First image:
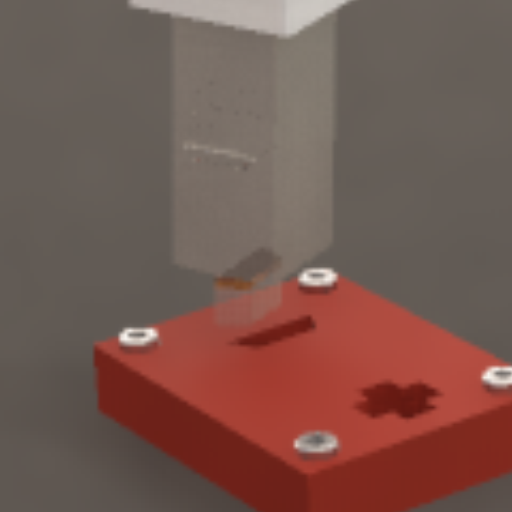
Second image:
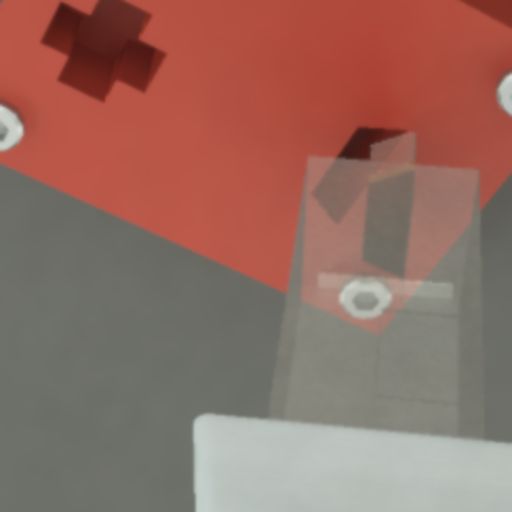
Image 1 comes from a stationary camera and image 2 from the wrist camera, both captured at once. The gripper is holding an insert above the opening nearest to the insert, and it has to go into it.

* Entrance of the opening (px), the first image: (278, 333)
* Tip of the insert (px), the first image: (251, 312)
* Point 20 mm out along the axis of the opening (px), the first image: (270, 220)
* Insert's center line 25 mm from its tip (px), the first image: (253, 170)
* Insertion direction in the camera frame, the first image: [0.07, 0.94, 0.33]
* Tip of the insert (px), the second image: (389, 182)
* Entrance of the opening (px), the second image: (352, 170)
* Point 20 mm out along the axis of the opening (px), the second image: (354, 270)
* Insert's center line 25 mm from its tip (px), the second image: (380, 322)
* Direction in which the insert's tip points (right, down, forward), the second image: [0.12, -0.62, 0.78]
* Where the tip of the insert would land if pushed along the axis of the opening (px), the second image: (388, 166)
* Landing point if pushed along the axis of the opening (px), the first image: (253, 331)

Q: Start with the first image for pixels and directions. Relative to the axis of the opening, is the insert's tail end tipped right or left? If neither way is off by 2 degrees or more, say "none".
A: Right

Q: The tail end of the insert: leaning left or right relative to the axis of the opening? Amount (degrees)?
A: Right, 4 degrees

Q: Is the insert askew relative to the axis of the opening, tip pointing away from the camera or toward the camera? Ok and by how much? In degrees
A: 0 degrees

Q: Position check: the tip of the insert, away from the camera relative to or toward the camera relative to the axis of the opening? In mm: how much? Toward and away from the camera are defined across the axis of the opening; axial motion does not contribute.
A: Away, 2 mm

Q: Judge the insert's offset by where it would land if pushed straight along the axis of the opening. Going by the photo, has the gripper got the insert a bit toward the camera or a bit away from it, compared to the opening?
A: A bit away from the camera, 2 mm.

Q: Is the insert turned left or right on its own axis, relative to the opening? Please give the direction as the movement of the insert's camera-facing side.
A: Right

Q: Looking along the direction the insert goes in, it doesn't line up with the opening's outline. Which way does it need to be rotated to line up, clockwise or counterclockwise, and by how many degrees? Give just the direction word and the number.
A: clockwise 27
